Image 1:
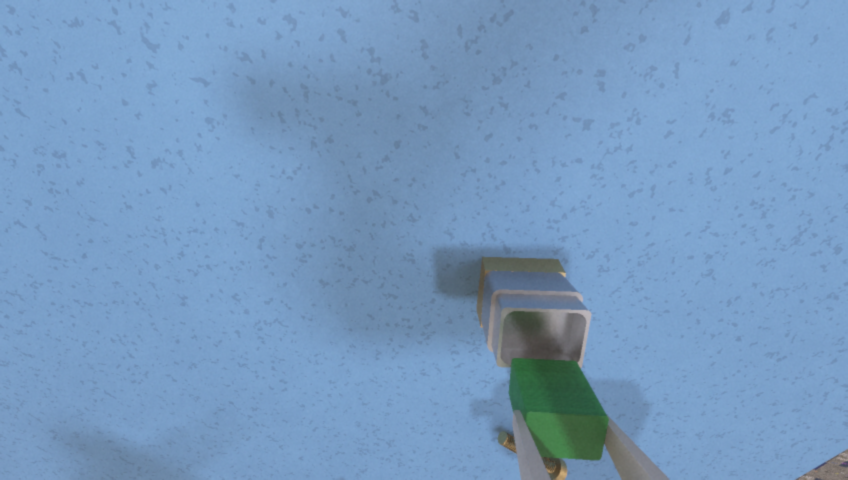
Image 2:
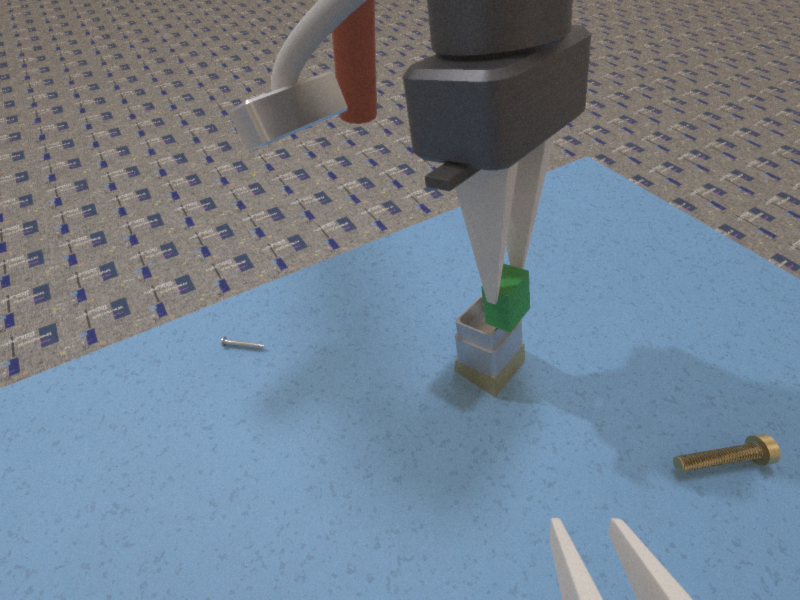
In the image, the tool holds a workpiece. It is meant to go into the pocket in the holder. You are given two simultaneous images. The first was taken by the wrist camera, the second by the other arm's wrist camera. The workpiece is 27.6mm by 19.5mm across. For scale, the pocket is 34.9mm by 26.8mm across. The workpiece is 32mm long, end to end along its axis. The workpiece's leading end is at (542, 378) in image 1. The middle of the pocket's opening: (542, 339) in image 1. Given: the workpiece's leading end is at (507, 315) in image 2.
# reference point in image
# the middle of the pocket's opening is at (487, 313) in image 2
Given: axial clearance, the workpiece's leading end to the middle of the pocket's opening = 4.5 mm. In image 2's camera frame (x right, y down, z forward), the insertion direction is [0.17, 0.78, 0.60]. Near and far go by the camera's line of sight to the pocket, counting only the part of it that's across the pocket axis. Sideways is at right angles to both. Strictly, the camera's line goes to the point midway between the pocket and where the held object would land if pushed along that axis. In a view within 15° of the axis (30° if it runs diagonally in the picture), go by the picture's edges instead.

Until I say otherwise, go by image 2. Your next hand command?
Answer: Move the workpiece 14 mm left and 9 mm away from the camera. Then push it straight in.
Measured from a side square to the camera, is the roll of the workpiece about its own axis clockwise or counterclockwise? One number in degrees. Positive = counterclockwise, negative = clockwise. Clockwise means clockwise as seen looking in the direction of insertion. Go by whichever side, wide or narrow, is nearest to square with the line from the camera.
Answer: -33
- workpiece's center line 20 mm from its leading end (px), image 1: (555, 412)
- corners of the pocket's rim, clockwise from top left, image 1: (504, 310), (588, 313), (578, 367), (499, 364)
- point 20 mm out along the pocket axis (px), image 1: (557, 368)
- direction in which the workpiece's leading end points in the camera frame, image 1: [0.08, -0.29, 0.95]
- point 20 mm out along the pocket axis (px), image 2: (485, 290)
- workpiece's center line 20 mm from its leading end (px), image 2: (506, 292)
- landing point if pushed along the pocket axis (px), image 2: (508, 320)
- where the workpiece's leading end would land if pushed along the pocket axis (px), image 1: (539, 371)
